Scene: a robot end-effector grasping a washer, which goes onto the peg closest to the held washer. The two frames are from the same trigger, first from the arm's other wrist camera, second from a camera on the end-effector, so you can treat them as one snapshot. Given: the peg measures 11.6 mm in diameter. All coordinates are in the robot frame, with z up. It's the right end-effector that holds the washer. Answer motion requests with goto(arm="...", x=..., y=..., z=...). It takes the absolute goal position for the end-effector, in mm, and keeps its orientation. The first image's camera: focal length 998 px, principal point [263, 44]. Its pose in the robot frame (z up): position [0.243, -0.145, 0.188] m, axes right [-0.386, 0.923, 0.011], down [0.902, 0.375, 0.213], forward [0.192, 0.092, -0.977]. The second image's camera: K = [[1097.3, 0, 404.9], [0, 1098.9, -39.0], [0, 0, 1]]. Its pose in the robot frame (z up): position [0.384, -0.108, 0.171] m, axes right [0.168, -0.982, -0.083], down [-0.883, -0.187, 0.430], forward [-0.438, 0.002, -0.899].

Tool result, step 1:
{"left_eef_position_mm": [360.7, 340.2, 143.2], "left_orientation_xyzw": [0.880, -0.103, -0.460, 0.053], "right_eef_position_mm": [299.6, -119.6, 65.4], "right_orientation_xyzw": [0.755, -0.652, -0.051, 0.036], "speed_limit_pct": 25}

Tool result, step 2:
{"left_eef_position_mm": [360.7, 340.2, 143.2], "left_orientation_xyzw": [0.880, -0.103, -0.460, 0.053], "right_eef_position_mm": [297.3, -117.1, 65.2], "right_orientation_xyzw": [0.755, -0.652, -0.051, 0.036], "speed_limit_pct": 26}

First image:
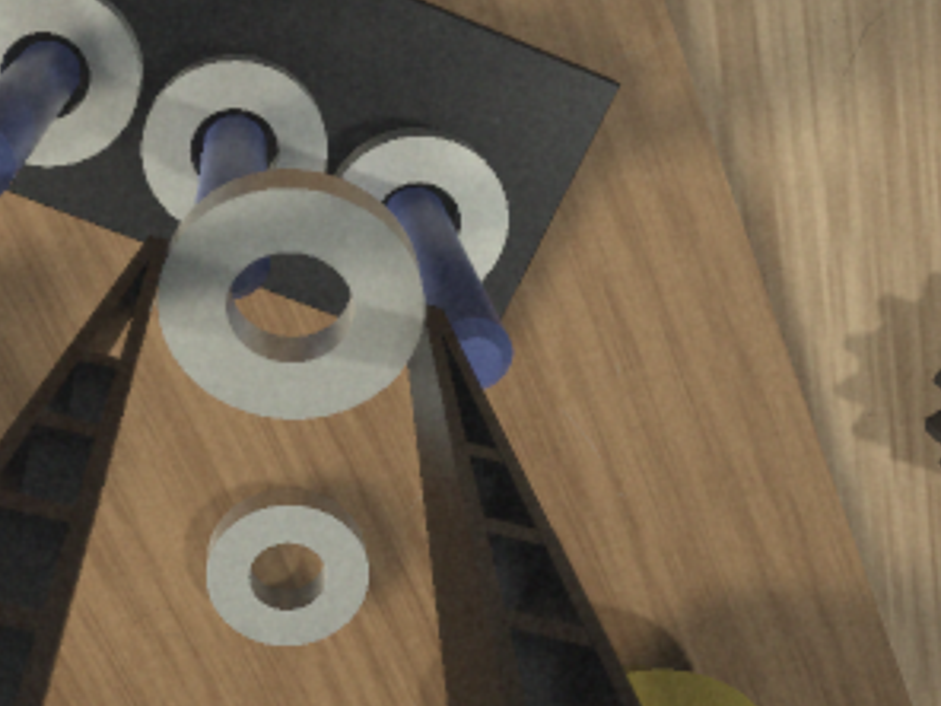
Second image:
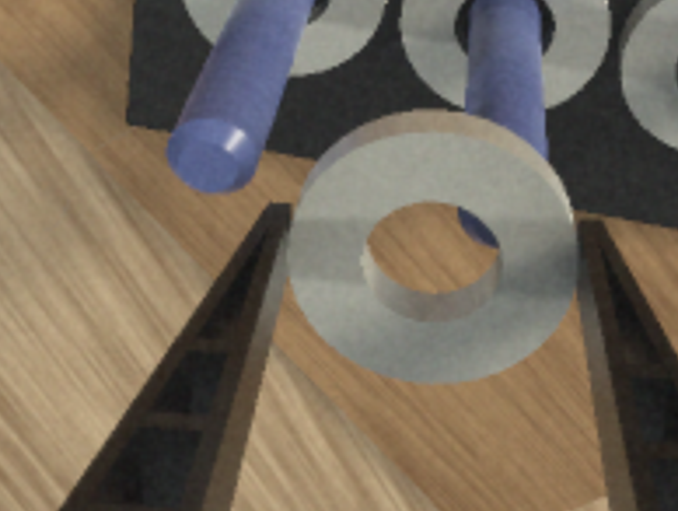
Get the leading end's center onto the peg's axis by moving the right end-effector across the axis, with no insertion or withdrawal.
goto(arm="right", x=299.4, y=-125.4, z=65.2)
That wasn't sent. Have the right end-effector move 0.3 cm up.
goto(arm="right", x=297.3, y=-117.1, z=68.2)
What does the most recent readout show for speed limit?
26%
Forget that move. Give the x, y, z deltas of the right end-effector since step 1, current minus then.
[-2.3, 2.5, -0.2]
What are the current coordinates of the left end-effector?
[360.7, 340.2, 143.2]
